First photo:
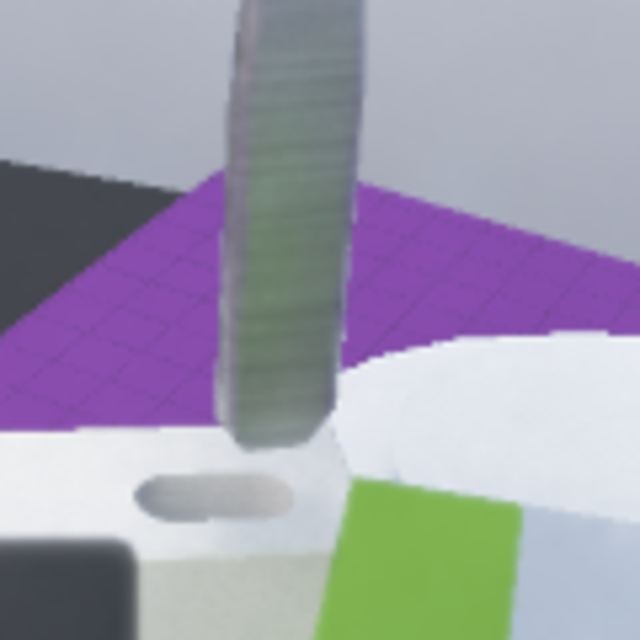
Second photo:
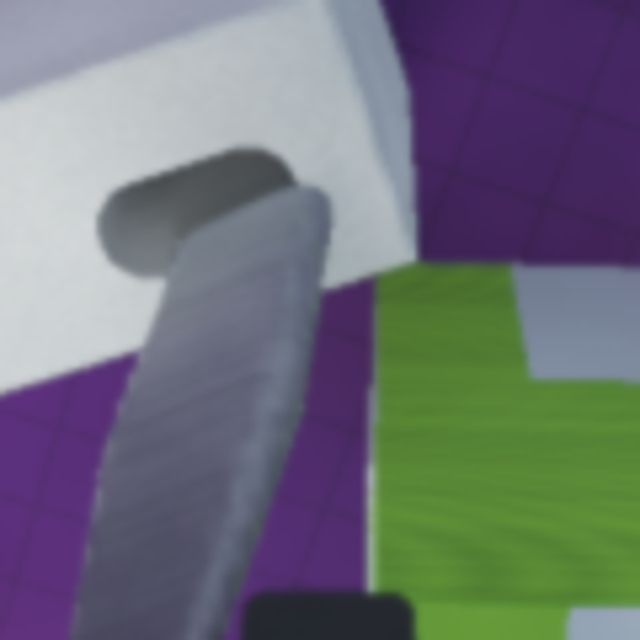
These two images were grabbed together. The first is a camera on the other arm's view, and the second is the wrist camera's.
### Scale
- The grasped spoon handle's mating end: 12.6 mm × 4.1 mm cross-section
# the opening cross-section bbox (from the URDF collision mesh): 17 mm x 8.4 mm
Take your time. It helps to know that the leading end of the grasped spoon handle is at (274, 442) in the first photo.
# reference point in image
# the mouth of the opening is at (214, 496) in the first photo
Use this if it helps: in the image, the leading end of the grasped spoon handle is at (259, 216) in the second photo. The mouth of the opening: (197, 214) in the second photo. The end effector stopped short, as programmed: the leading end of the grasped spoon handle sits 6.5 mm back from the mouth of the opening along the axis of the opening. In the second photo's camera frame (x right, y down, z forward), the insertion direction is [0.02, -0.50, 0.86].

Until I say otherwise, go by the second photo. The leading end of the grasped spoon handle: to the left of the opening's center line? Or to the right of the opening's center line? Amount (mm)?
Right, 5 mm

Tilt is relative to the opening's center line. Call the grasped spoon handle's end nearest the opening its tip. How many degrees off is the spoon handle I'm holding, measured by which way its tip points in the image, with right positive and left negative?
2°

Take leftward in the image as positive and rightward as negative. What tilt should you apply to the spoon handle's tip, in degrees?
2°

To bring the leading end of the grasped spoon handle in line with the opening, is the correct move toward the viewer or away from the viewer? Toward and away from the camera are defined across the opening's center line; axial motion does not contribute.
Away

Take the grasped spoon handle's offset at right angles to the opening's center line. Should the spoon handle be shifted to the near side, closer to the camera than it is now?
No

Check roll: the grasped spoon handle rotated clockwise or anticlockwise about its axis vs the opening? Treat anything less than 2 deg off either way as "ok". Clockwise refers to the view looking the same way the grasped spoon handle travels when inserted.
Anticlockwise
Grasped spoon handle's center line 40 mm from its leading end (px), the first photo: (298, 69)
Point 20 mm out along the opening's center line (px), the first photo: (228, 331)
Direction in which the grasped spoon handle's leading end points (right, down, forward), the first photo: [-0.02, 0.80, 0.60]
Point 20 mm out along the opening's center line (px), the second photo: (174, 307)
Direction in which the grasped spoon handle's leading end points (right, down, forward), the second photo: [0.05, -0.50, 0.87]
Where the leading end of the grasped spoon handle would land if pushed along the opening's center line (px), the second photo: (264, 189)
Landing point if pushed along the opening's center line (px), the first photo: (268, 493)
